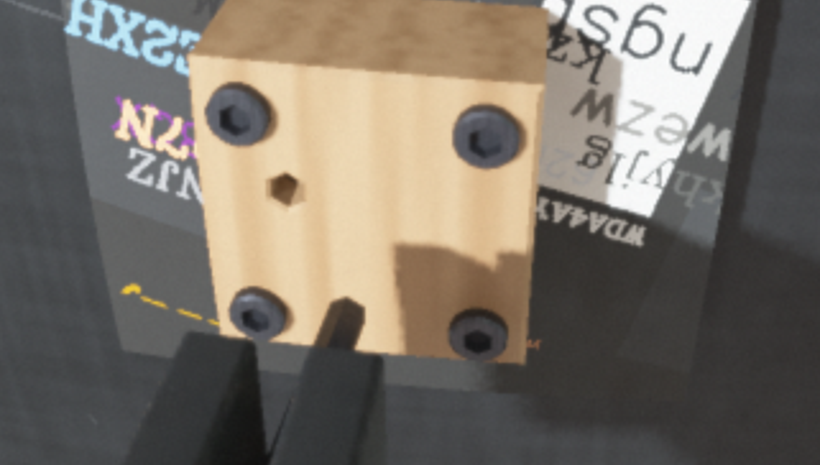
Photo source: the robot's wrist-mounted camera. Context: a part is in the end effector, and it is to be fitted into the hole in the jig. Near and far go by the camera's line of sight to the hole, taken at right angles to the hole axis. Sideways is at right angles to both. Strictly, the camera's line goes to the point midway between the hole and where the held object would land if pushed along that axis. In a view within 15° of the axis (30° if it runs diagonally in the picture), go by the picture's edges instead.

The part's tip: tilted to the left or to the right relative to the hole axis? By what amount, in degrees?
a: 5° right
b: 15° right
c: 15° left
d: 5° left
a
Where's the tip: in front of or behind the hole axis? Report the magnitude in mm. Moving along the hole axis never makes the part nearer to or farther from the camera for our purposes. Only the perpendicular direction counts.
behind, 3.9 mm
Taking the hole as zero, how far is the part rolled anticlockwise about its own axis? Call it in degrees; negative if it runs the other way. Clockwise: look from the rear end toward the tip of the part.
0
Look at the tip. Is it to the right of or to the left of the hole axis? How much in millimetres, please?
right, 9.8 mm
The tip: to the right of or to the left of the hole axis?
right
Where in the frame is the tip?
(348, 309)
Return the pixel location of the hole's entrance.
(287, 192)
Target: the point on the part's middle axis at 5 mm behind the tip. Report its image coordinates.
(336, 342)
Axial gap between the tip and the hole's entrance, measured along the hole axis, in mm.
10.2 mm
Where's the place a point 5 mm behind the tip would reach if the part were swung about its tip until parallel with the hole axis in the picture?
(340, 342)
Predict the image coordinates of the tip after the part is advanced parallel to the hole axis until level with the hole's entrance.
(364, 249)
